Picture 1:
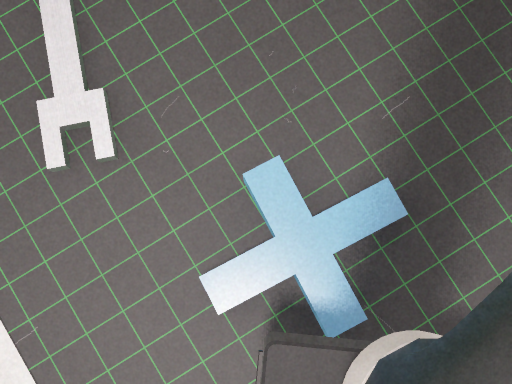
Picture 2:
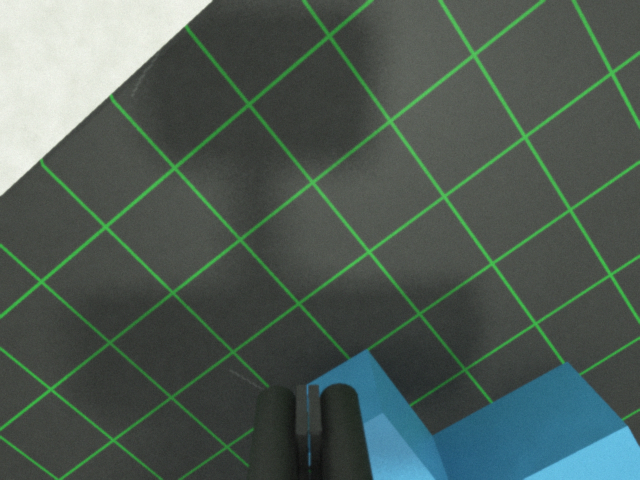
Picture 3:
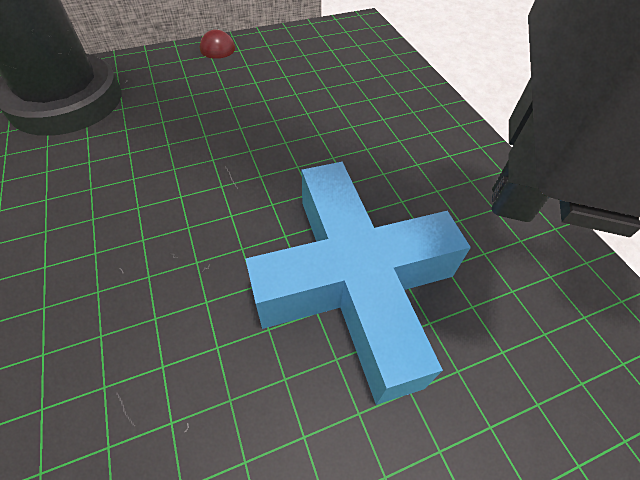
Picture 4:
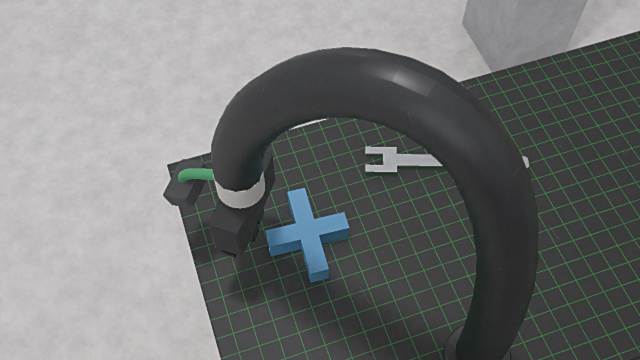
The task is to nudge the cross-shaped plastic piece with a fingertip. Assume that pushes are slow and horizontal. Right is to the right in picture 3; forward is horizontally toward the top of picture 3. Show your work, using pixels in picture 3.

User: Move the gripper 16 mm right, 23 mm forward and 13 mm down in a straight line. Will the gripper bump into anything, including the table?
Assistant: Path of the gripper's tip: (511, 203) to (518, 187)
Height above the table: 51 mm to 38 mm
Nothing is in the way.
Answer: No
